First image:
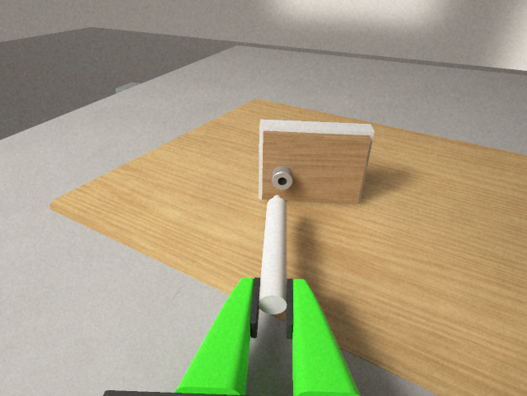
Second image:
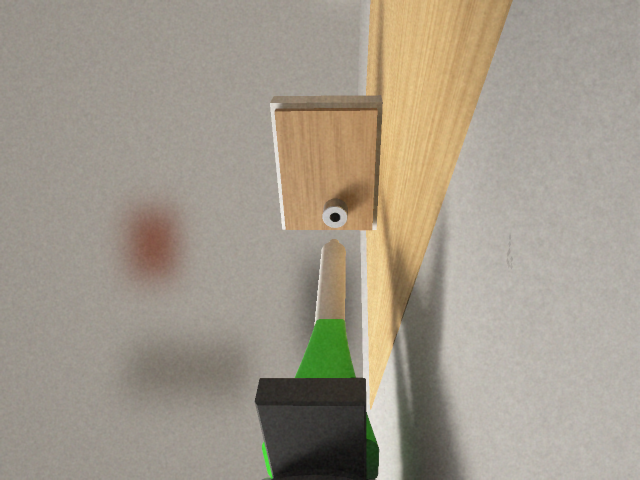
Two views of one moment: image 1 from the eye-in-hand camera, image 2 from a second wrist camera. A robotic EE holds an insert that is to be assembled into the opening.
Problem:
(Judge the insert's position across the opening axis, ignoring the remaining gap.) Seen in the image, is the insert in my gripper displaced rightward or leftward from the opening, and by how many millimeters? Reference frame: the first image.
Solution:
Leftward, 2.6 mm
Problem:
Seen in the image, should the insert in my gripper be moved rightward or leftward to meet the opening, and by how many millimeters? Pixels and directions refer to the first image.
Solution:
Rightward, 2.6 mm
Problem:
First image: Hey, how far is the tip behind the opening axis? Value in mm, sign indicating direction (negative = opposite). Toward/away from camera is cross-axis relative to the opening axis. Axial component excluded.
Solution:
0.0
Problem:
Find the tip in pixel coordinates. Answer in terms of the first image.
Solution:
[277, 198]
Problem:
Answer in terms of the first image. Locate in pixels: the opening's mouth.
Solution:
[282, 181]
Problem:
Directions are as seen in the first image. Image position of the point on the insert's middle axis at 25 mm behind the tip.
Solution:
[276, 225]
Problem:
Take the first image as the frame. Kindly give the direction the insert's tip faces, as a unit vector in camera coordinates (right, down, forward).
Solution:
[0.03, -0.56, 0.83]
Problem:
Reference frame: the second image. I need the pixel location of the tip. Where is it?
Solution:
[334, 242]
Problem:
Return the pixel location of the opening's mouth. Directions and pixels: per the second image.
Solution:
[335, 217]
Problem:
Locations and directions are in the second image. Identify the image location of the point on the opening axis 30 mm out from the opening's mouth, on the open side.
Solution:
[333, 250]
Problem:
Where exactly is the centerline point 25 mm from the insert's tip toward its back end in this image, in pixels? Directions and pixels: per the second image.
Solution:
[332, 275]
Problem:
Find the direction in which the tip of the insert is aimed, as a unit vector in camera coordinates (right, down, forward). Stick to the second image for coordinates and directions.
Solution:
[0.03, -0.56, 0.83]
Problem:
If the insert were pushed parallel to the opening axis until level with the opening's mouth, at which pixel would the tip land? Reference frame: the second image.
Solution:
[335, 221]
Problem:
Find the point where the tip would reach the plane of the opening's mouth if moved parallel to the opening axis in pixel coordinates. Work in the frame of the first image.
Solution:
[278, 181]
